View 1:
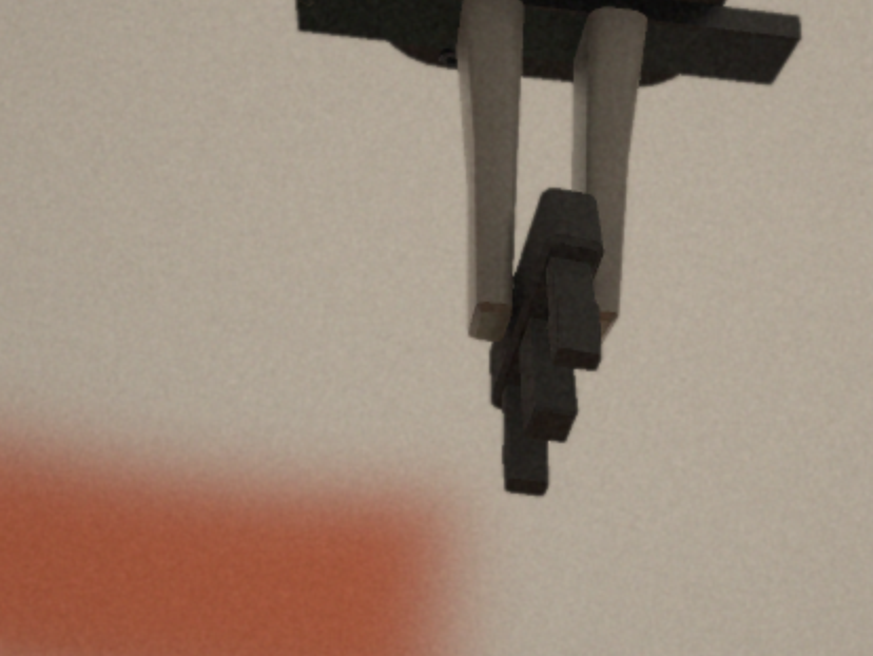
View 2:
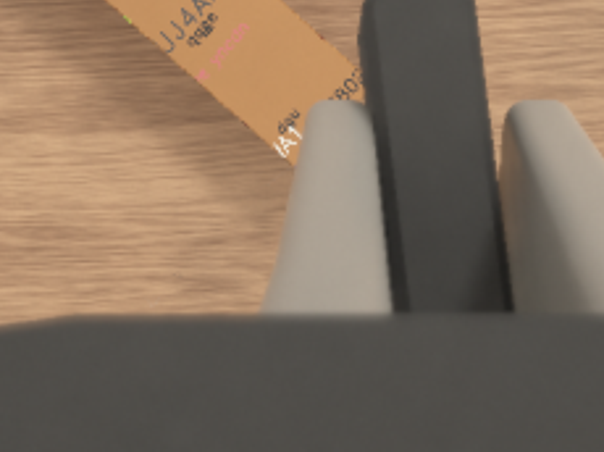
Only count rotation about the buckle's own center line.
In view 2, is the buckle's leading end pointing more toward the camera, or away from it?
Away
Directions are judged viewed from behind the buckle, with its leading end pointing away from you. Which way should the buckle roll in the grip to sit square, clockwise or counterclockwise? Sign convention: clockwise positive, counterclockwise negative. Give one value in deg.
+7
